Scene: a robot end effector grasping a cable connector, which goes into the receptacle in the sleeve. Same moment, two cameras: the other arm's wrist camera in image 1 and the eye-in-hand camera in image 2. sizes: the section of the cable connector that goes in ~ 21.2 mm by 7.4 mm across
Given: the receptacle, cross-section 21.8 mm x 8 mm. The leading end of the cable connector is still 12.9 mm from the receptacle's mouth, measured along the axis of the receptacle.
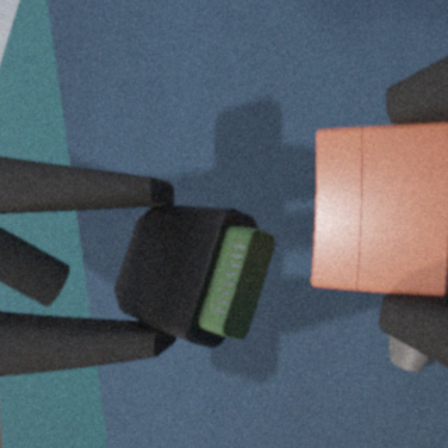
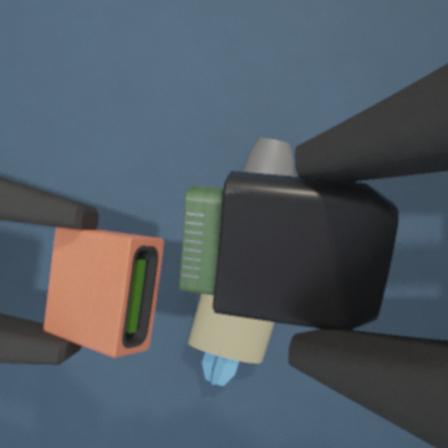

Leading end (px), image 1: [250, 285]
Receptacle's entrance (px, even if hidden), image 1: [326, 207]
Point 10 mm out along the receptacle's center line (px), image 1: [278, 206]
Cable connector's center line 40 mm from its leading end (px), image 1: [142, 259]
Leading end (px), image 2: [186, 238]
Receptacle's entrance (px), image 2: [140, 297]
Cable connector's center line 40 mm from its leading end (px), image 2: [379, 261]
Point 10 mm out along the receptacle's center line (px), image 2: [177, 306]
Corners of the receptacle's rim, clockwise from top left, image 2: [136, 249], [157, 250], [144, 341], [123, 345]
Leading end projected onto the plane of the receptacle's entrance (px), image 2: [136, 232]
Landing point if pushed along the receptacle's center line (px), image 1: [313, 292]
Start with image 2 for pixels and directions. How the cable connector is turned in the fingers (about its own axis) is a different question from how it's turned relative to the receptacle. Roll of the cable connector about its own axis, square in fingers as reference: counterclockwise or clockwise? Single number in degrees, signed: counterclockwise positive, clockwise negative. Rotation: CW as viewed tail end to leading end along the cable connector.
19.8
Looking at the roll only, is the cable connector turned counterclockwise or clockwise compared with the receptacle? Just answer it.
Counterclockwise
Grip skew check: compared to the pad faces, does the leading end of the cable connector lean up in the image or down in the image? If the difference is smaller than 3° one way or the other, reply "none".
Up
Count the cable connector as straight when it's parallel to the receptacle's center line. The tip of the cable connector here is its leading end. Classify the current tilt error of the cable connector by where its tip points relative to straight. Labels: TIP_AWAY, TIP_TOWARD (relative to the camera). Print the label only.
TIP_TOWARD
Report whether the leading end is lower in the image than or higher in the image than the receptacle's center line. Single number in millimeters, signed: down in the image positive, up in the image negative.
-14.2
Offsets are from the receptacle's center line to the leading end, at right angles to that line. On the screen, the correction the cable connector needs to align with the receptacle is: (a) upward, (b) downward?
(b) downward
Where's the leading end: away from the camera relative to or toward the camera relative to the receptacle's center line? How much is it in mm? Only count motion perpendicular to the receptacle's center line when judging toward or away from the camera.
Toward, 6.6 mm
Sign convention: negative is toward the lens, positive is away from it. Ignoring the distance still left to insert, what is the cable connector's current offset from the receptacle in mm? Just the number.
-6.6
